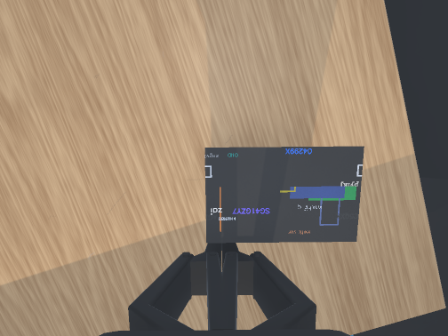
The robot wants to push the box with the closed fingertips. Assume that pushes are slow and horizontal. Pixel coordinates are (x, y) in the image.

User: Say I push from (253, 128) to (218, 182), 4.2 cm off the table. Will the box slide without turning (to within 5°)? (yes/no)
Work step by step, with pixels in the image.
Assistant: In the image, it goes mostly down.
The center of mass is at (266, 186).
The push's line passes left of the center of mass.
Pushing down, left of the center of mass, turns it counterclockwise.
Answer: no
